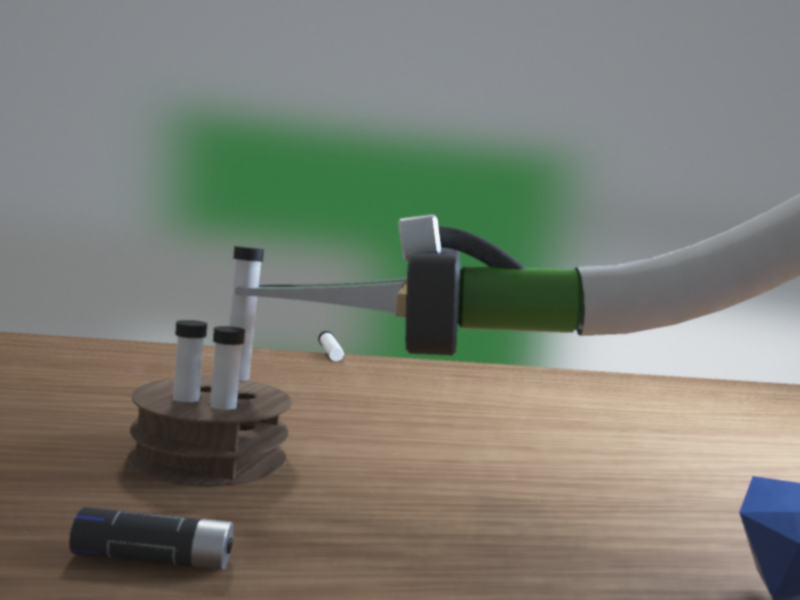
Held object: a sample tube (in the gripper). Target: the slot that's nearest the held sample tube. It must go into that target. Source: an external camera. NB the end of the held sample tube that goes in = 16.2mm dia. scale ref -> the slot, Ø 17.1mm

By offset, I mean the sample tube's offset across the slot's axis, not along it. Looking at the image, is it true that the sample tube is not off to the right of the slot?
Yes
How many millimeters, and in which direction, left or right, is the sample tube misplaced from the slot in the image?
5.2 mm, left
